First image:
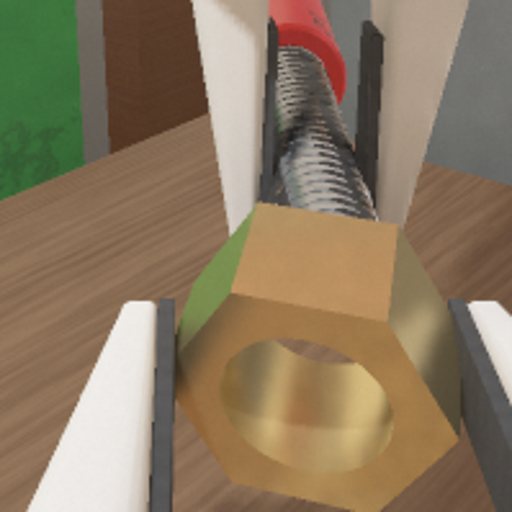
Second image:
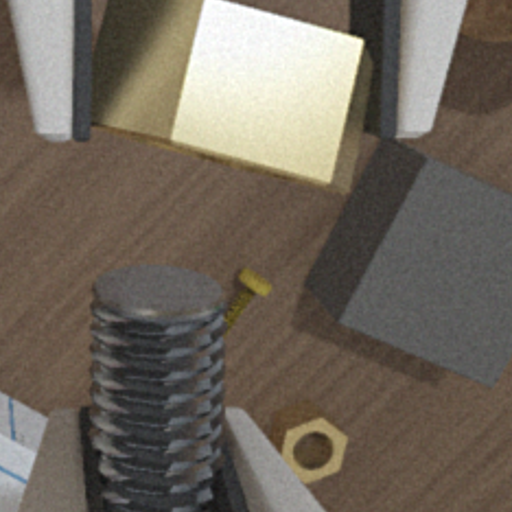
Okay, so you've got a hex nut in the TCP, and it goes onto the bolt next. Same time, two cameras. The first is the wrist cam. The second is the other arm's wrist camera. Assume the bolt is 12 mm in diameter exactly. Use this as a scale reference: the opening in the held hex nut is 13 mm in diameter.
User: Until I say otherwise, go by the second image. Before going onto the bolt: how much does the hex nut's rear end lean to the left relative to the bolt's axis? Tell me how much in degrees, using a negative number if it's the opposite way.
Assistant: -13

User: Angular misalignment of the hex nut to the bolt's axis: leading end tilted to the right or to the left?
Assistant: left

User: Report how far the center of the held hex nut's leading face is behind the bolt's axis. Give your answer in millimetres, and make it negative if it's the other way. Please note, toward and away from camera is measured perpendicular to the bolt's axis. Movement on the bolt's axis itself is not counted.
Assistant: -6

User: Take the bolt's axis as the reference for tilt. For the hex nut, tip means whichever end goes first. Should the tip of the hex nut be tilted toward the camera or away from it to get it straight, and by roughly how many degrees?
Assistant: Away from the camera, 13°
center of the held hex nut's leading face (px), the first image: [324, 304]
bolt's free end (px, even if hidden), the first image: [335, 282]
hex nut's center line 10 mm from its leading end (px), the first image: [304, 405]
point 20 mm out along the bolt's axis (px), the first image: [373, 439]
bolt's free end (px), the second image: [157, 286]
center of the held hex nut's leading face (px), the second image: [212, 159]
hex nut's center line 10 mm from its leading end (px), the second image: [242, 36]
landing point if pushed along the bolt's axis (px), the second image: [209, 315]
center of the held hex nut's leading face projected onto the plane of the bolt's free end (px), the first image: [306, 221]

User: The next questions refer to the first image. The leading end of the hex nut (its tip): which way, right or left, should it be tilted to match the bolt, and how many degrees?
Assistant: Left, 17°
